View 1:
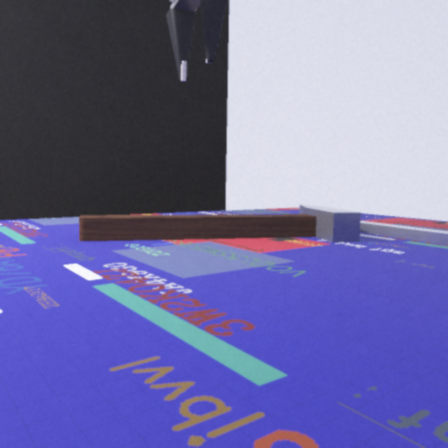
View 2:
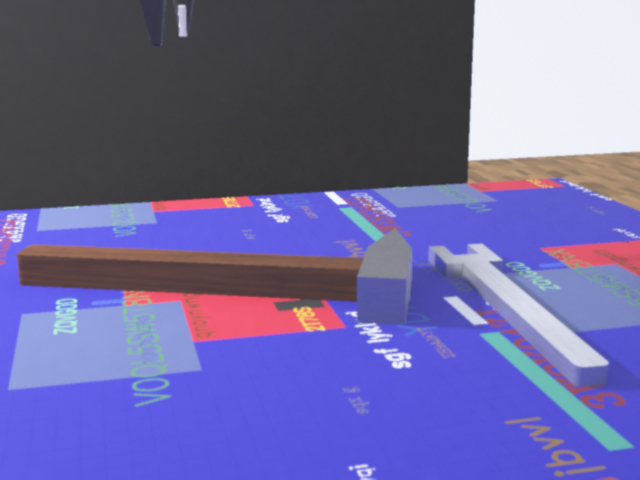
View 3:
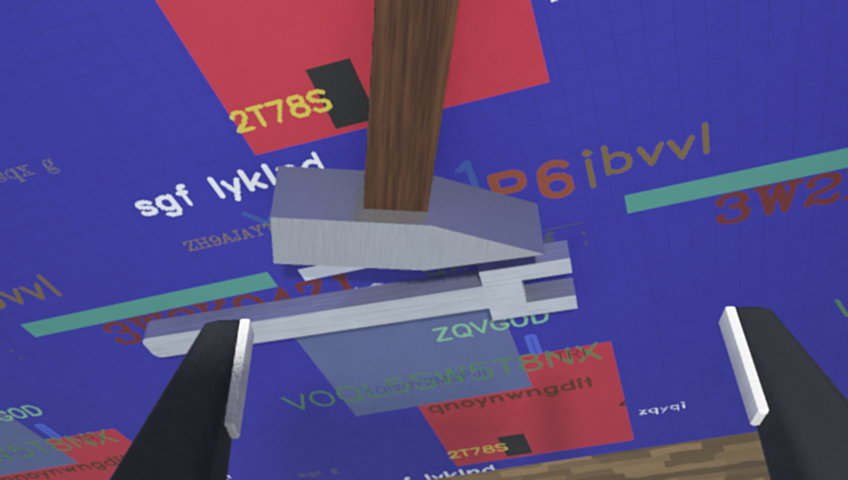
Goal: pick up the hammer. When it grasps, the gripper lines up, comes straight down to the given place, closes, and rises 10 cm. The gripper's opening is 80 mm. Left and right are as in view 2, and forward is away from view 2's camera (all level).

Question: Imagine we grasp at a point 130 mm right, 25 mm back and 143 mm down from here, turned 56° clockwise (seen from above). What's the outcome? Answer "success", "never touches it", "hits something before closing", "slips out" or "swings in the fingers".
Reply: slips out
